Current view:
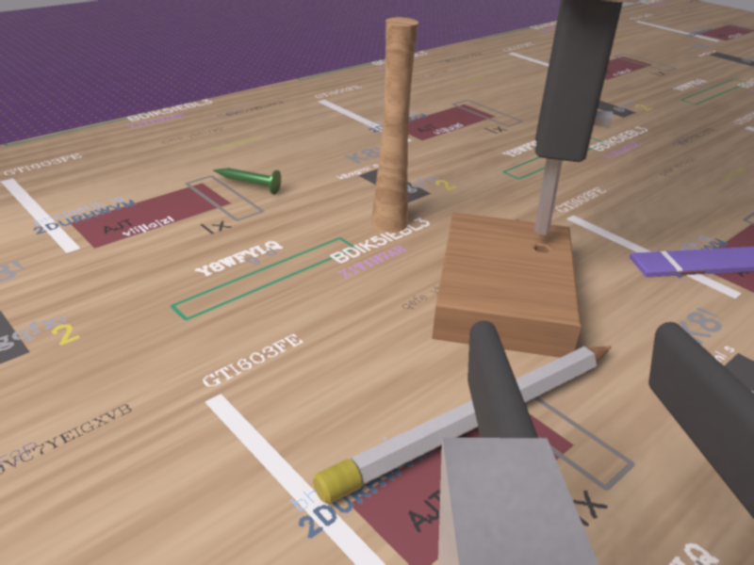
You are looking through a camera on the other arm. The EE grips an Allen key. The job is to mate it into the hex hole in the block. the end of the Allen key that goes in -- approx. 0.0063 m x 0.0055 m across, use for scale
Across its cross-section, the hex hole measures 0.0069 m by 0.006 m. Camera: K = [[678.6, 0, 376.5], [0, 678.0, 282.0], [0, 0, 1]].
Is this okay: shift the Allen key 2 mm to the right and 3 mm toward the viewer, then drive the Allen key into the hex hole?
Yes. It's already straight, so go ahead.
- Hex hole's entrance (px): (542, 248)
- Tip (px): (541, 232)
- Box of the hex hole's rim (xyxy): [534, 244, 549, 252]
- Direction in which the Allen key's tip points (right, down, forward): [-0.01, 0.81, 0.58]
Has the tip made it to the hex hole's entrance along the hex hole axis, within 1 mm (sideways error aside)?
No
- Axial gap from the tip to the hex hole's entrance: 6 mm
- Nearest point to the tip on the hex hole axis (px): (544, 236)
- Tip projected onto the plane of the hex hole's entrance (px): (539, 243)
